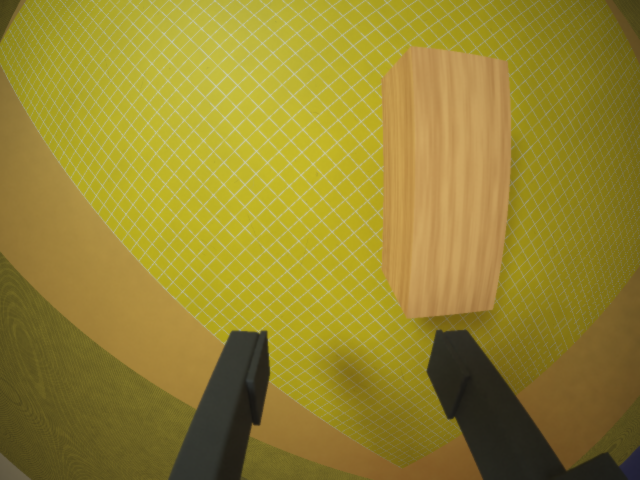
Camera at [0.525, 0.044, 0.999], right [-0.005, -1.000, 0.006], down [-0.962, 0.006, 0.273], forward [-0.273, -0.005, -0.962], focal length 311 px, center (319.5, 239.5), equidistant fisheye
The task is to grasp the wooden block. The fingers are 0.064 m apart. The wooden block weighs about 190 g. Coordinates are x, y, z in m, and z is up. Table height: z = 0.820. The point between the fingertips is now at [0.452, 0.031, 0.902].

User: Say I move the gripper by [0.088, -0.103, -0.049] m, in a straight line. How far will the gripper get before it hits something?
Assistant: About 0.081 m
